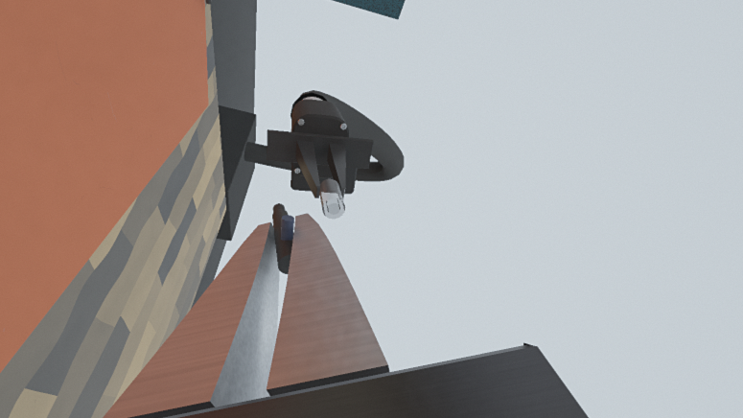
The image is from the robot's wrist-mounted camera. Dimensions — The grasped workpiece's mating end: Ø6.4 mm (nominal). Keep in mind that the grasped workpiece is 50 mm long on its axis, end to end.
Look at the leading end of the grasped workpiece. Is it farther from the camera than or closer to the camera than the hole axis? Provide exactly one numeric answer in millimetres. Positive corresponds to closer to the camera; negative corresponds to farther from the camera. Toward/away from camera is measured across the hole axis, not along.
5
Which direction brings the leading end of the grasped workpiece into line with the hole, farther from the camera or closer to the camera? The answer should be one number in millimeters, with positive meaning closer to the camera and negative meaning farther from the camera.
-5
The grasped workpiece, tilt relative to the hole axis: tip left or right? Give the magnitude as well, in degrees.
Left, 7°
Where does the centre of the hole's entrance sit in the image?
(333, 208)
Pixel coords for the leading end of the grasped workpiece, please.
(278, 208)
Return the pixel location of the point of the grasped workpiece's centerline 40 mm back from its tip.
(287, 251)
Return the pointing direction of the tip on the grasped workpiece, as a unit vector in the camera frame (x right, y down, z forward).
[-0.23, -0.52, 0.82]
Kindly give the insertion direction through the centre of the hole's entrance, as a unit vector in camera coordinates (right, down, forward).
[-0.10, -0.54, 0.83]
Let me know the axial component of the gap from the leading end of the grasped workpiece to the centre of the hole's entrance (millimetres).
4 mm
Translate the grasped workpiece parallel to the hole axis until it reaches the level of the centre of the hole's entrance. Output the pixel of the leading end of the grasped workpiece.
(279, 204)
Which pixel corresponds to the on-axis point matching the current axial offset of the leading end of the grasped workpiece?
(334, 212)
